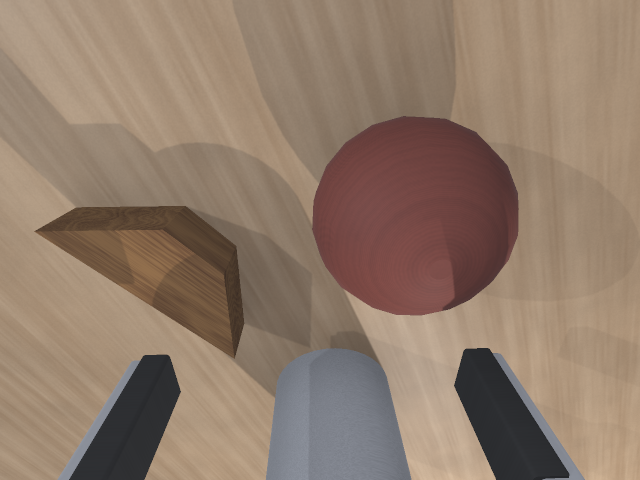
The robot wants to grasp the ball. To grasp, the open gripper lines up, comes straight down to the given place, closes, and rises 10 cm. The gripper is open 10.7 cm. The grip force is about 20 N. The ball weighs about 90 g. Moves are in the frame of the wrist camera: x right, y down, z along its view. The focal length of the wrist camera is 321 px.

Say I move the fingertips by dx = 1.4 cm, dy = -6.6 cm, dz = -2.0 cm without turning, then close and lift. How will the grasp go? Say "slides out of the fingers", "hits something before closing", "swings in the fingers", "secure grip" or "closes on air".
secure grip
